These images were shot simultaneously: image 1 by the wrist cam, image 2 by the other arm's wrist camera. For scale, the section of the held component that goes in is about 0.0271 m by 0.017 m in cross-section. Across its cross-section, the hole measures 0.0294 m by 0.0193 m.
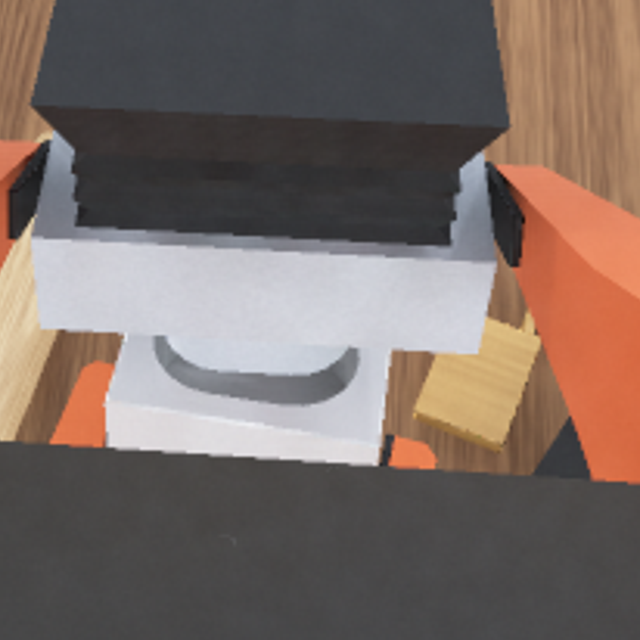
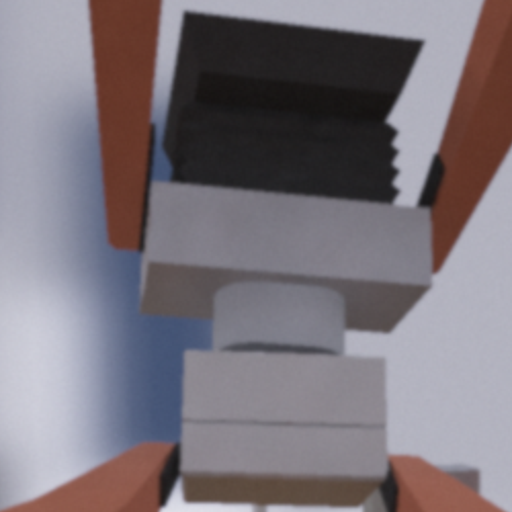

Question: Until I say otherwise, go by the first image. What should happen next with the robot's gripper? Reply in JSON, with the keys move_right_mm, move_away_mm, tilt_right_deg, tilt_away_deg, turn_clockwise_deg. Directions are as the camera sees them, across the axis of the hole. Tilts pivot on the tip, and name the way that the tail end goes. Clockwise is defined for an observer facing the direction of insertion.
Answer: {"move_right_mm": 0.0, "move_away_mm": 0.0, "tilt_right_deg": 0, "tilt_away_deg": 0, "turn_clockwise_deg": 7}
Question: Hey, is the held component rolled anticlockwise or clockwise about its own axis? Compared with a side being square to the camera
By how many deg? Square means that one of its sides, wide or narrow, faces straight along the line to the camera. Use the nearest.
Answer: 0 deg
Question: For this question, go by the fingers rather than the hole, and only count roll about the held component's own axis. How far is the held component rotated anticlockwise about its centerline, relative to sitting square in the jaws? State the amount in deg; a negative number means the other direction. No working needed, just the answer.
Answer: 0
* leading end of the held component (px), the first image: (256, 327)
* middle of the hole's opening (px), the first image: (255, 345)
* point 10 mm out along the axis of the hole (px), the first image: (258, 298)
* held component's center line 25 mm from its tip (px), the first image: (262, 200)
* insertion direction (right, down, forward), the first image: [0.02, 0.75, 0.66]
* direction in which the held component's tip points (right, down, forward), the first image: [0.02, 0.75, 0.66]
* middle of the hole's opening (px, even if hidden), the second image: (278, 376)
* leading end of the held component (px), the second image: (278, 358)
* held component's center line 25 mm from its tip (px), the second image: (279, 245)
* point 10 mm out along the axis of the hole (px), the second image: (279, 329)
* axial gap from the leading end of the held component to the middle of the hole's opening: 3.9 mm
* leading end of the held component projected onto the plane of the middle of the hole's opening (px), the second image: (278, 376)
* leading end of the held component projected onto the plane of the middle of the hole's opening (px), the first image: (255, 345)
